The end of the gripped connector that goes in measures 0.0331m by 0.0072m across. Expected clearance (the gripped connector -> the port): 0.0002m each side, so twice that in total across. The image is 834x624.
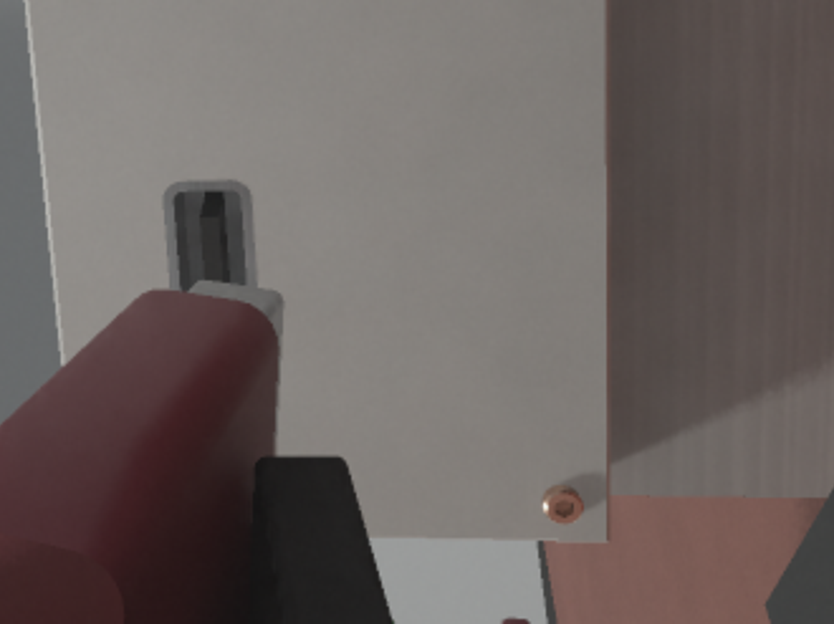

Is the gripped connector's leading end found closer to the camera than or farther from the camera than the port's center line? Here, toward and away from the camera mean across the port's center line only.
Closer
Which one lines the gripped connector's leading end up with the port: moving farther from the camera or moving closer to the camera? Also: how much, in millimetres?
Farther, 7.9 mm
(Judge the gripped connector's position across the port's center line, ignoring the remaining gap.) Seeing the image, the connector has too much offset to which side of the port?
The right
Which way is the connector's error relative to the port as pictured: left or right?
Right
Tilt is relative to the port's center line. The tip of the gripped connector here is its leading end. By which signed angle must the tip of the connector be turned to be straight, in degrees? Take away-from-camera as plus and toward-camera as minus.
-5.7°
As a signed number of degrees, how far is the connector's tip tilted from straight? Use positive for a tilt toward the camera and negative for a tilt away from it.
-5.7°
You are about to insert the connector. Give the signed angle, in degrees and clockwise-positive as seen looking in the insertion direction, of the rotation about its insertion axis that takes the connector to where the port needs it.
-5.2°
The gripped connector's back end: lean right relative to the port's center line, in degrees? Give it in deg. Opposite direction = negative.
-12.2
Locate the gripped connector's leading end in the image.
[230, 486]
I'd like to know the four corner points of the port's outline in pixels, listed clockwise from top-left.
[172, 191], [240, 189], [258, 459], [193, 458]
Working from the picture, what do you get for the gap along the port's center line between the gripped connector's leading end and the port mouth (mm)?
41.8 mm
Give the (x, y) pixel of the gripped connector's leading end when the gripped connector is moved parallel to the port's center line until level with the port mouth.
[249, 269]
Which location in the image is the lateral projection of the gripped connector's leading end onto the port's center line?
[183, 565]
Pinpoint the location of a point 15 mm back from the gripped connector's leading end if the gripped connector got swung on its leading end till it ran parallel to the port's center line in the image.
[218, 619]
